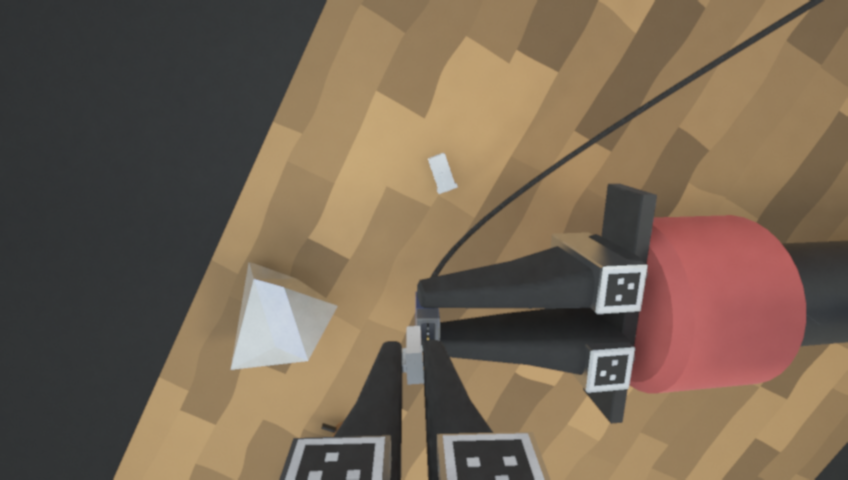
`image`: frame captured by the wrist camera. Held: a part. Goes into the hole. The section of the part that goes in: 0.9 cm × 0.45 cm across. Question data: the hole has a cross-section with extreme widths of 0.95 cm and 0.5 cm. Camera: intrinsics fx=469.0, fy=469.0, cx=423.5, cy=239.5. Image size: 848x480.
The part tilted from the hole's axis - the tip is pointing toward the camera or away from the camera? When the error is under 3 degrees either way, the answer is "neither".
neither
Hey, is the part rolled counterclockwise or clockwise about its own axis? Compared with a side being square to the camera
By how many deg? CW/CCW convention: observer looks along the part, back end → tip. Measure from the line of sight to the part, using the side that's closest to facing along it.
counterclockwise, 3 degrees
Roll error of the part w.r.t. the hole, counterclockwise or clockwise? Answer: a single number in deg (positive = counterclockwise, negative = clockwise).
4
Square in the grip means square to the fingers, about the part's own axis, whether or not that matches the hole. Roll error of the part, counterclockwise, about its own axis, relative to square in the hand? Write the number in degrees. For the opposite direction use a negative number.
3
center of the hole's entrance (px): x=428, y=335
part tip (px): x=414, y=337
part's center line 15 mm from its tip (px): x=414, y=361
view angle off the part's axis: 28 degrees
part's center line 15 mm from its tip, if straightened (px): x=414, y=361
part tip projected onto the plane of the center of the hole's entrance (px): x=414, y=336
